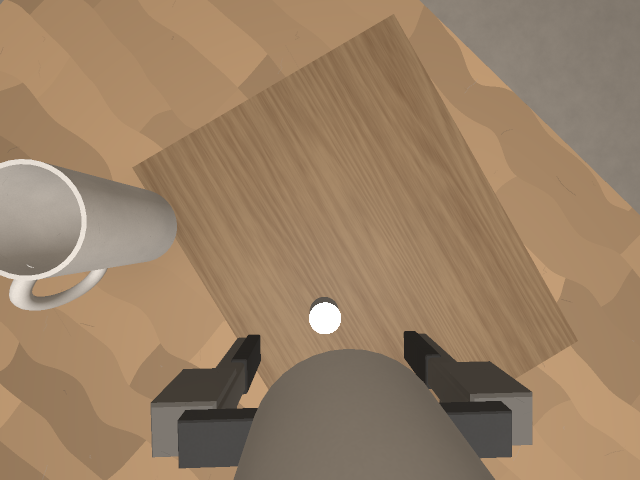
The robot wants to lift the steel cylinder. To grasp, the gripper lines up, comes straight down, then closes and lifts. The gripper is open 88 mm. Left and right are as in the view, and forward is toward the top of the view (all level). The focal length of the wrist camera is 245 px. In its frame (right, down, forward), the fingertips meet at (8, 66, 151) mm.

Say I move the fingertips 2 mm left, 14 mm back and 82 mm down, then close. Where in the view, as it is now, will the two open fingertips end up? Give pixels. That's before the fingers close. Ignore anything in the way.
(278, 323) and (370, 321)

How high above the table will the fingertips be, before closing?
15 mm

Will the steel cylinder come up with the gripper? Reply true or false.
true
